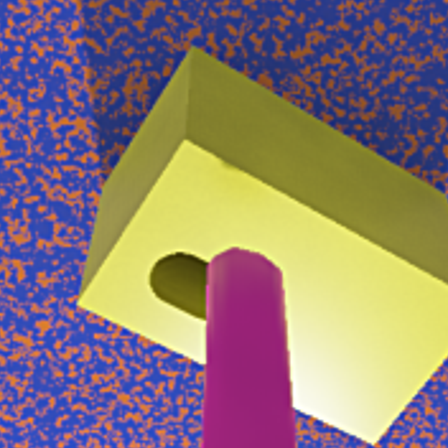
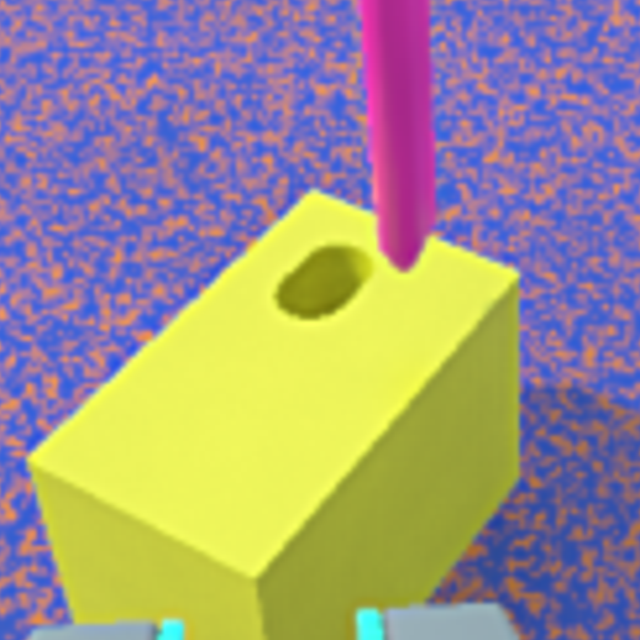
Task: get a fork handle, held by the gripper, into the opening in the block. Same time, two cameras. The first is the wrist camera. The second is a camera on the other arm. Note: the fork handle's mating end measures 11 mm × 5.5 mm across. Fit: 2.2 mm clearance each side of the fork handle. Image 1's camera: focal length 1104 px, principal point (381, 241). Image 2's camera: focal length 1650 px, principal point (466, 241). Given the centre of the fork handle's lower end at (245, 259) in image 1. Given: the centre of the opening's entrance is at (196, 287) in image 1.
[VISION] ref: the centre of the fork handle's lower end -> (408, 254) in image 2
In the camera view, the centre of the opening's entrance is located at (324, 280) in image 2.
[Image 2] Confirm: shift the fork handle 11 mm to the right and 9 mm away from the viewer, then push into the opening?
No. That move goes the wrong way. Twist the fork handle 15 deg clockwise, as seen from its tail end. Shift the fork handle 11 mm to the left and 9 mm away from the viewer. Then slide it straight in.
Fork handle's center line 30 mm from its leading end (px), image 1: (248, 383)
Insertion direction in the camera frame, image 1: [-0.12, -0.49, 0.86]
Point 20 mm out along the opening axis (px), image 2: (312, 160)
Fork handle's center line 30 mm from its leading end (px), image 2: (397, 50)
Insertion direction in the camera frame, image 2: [0.02, 0.75, 0.66]
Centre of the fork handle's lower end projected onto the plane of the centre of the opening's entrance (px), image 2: (412, 319)
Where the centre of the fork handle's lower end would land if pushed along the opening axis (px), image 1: (244, 222)
